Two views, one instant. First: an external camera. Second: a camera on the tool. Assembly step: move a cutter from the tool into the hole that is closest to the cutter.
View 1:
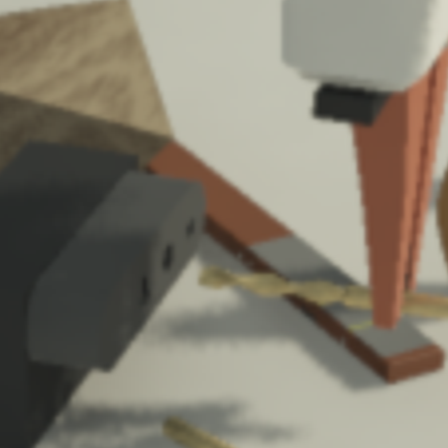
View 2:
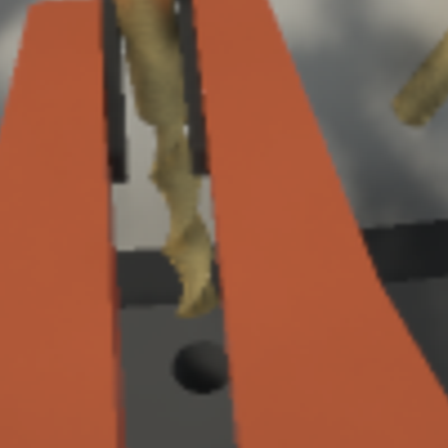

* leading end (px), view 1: [200, 275]
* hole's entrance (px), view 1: [168, 258]
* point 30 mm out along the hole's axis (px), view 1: [296, 278]
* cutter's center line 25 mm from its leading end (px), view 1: [309, 290]
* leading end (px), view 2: [197, 307]
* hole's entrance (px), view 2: [203, 367]
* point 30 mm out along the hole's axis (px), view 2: [190, 206]
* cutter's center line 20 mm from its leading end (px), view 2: [178, 196]
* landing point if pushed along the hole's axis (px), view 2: [200, 344]
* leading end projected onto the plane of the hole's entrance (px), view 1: [168, 270]

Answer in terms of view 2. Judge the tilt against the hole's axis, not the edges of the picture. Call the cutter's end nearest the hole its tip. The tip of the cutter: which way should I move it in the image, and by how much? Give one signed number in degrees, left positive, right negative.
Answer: 3°

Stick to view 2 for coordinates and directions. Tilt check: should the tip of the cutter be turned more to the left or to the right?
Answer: left

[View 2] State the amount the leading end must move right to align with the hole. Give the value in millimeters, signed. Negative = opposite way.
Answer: 0

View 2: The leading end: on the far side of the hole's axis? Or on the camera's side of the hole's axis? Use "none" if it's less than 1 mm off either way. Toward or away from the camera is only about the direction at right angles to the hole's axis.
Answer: far side

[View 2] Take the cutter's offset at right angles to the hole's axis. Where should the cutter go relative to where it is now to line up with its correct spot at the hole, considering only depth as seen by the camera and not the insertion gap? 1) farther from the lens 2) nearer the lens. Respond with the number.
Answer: 2

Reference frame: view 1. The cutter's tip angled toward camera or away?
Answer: toward

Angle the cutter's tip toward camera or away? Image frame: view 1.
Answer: away

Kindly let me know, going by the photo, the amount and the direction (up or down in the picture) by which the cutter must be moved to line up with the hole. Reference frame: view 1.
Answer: Up, 3 mm
